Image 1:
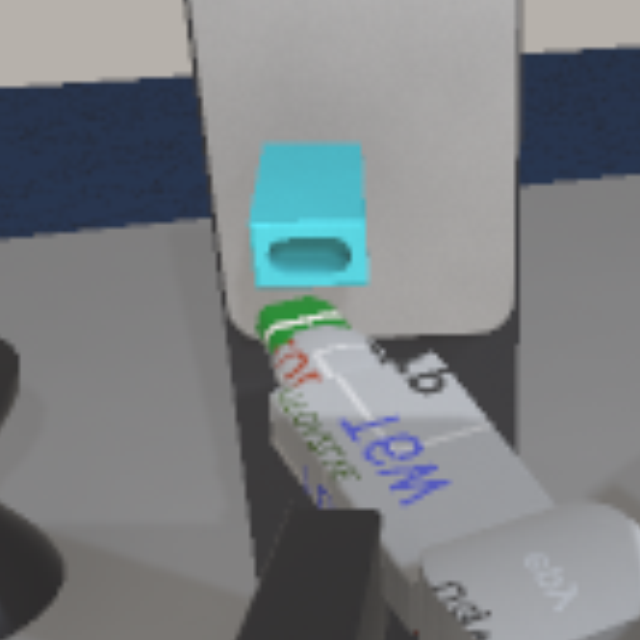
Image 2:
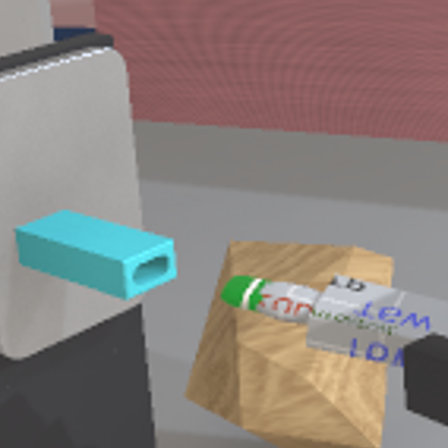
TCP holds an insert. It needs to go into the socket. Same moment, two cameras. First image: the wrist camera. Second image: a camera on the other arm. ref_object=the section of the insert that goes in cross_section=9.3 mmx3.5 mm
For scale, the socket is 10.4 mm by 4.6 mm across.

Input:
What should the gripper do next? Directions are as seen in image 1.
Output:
Tilt the insert's rear end 24 degrees left and 6 degrees closer to the camera, pivoting on its leading end. Move the insert 2 mm right and 2 mm farther from the camera. Then push it straight in.

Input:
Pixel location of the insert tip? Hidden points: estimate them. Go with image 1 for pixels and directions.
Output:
[288, 311]

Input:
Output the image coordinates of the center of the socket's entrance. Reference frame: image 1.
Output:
[309, 256]

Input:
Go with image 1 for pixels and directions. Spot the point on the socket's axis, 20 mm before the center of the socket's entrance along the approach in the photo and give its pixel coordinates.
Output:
[305, 317]

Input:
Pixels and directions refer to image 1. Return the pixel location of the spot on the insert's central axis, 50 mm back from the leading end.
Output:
[503, 594]

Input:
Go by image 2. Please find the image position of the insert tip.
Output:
[227, 288]

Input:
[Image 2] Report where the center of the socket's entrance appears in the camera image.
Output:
[151, 270]

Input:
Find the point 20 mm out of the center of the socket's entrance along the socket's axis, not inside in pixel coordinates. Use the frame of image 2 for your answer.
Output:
[222, 291]

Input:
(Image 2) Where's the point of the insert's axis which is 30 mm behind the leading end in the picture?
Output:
[382, 323]

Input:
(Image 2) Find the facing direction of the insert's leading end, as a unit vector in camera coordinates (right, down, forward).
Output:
[-0.92, -0.22, 0.33]

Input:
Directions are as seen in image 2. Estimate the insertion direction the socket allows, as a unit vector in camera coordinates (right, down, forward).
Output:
[-0.69, -0.22, 0.69]

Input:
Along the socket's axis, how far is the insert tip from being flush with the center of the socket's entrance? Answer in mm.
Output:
23 mm

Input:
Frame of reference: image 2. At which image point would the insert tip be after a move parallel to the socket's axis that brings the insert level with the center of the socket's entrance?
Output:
[144, 263]

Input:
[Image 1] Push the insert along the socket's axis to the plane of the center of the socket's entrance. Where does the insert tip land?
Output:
[295, 240]
